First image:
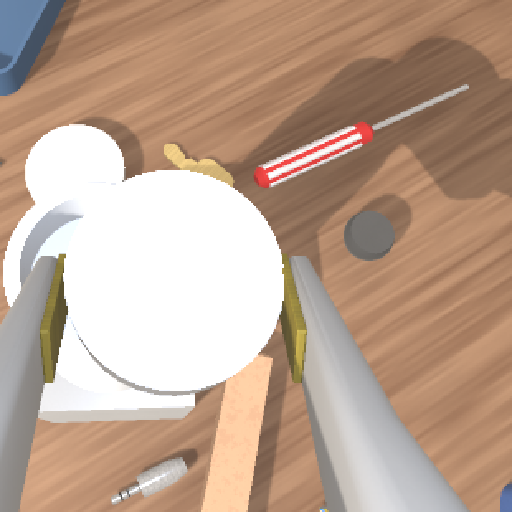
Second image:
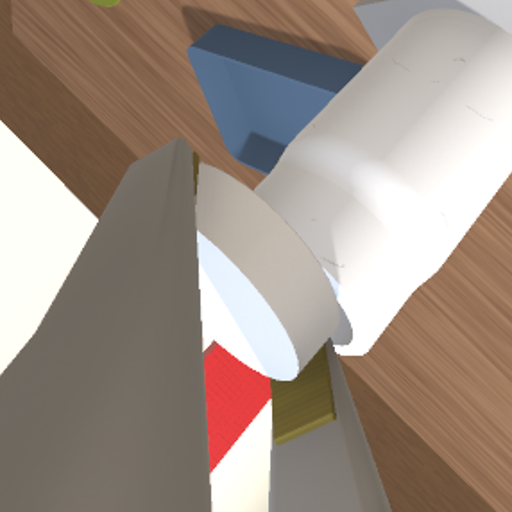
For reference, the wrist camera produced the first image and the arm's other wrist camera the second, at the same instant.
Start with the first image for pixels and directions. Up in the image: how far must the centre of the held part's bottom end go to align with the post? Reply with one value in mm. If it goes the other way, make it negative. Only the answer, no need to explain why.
7
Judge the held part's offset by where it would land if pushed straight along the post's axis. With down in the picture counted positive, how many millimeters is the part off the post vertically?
7 mm
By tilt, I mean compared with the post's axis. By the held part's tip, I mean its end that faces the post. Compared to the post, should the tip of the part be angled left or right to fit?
Right.
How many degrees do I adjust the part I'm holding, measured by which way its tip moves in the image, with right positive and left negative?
2°
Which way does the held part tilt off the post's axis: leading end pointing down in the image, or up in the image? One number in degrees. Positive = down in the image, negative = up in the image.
0
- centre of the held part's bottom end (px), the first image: (171, 286)
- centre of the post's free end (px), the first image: (93, 264)
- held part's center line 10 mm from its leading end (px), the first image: (173, 277)
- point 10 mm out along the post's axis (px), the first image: (90, 254)
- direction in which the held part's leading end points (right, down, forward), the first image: [-0.07, 0.42, 0.90]
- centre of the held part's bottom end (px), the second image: (250, 248)
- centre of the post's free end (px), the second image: (289, 289)
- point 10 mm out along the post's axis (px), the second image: (264, 319)
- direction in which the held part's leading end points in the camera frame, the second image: [0.67, -0.58, 0.47]
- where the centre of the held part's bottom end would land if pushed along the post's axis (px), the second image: (264, 232)
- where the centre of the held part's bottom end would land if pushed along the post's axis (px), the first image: (170, 290)
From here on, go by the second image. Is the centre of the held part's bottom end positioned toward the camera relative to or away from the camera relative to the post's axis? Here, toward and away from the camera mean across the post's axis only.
toward
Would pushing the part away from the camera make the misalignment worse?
No
